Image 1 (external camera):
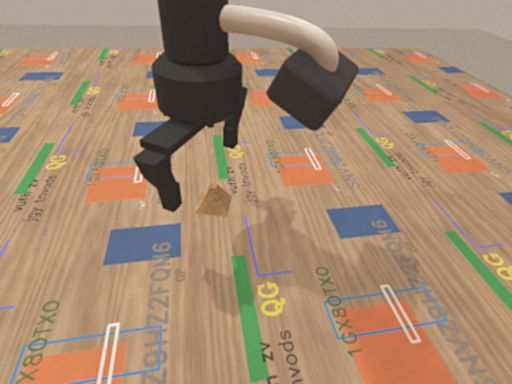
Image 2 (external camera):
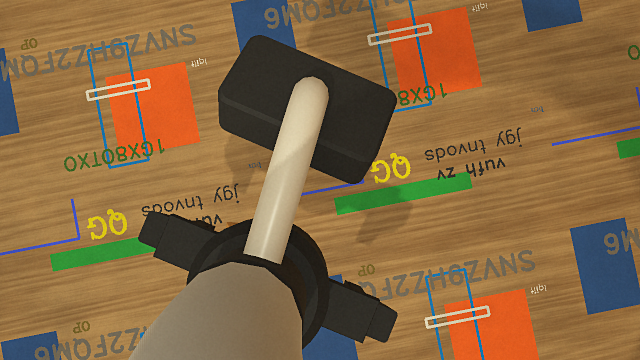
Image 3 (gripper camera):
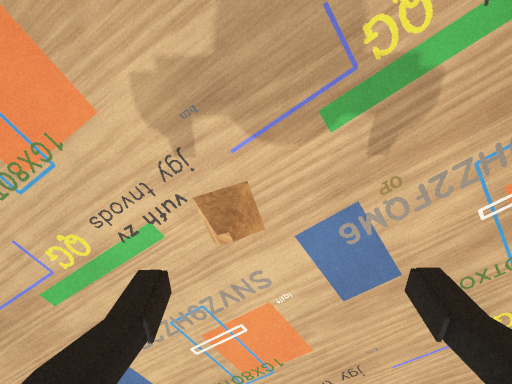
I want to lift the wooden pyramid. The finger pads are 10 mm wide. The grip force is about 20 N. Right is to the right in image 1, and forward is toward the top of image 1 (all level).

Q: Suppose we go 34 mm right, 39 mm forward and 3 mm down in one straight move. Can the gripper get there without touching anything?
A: Yes
